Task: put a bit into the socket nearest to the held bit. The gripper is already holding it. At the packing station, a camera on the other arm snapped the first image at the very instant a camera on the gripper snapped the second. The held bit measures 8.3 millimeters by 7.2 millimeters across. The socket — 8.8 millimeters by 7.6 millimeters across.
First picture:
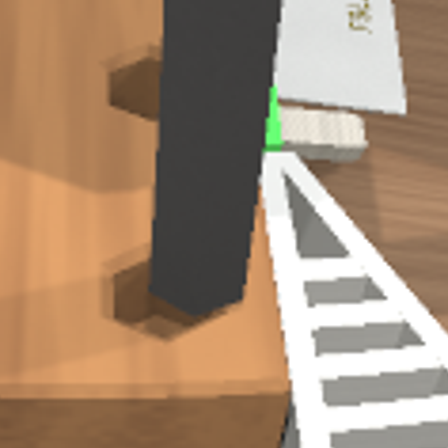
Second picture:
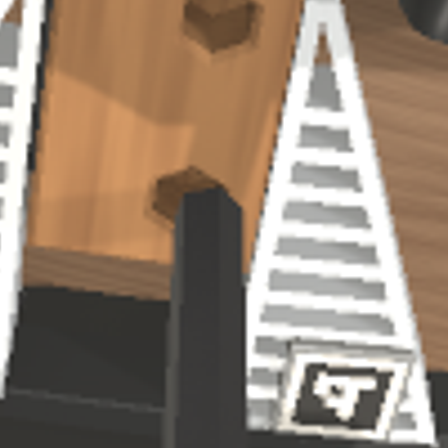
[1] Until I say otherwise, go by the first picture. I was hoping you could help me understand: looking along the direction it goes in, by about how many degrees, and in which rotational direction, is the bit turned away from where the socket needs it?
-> 9° clockwise
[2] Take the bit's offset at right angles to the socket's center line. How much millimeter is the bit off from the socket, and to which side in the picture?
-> 2.7 mm to the right
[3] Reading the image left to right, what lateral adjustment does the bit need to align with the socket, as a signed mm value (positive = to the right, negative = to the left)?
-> -2.7 mm
